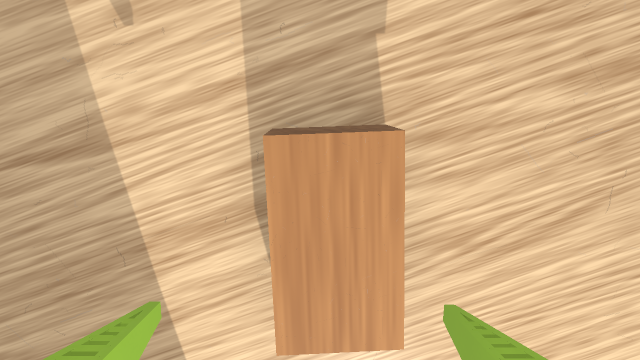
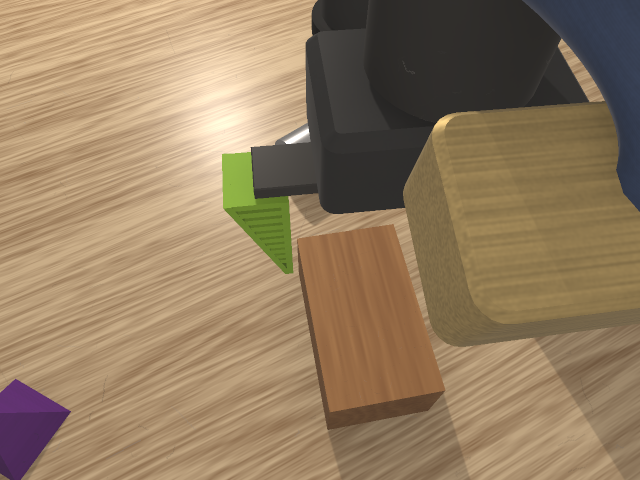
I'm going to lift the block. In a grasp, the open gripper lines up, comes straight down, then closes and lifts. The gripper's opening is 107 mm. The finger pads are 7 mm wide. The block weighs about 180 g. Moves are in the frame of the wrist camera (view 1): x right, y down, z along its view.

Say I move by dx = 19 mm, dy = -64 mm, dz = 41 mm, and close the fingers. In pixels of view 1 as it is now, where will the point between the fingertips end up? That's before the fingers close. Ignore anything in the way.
(345, 149)

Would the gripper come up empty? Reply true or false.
false

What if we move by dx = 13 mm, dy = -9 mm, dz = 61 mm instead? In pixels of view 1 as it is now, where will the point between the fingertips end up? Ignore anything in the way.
(332, 257)

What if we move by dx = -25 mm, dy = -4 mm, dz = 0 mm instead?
(236, 301)
